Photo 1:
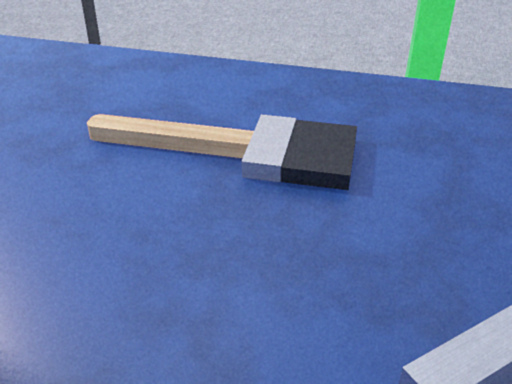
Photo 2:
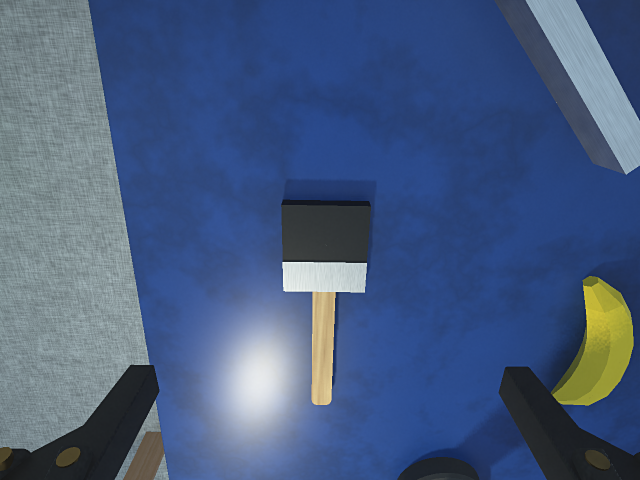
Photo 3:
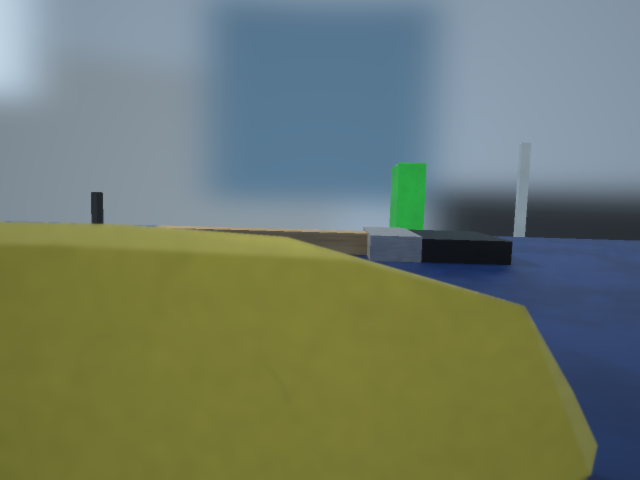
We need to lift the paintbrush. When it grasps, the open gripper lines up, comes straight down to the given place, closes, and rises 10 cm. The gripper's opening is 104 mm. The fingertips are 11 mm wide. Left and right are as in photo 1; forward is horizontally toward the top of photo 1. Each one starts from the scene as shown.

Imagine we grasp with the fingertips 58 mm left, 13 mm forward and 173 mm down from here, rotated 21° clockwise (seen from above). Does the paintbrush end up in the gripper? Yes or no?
Yes

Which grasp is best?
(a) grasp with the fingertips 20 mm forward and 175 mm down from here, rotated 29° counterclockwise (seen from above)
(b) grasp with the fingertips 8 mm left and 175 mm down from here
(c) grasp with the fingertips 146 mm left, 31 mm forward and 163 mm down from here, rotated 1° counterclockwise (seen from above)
(b)

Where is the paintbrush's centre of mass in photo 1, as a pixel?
[253, 144]

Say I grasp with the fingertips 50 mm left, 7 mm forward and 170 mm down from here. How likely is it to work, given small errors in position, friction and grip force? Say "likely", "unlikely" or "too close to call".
too close to call

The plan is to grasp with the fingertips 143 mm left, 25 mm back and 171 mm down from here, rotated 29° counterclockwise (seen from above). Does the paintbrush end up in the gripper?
No.

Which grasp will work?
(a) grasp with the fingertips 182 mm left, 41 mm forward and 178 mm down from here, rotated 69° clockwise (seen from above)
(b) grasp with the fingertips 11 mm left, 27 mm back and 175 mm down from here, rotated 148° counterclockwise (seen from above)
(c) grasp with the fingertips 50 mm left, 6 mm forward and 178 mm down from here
(c)

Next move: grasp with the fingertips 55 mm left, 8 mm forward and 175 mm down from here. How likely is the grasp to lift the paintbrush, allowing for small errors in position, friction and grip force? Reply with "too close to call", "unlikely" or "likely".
likely

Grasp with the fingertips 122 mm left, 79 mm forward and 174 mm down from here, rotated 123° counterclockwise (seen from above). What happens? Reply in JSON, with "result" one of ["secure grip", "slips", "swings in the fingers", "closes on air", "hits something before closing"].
{"result": "closes on air"}
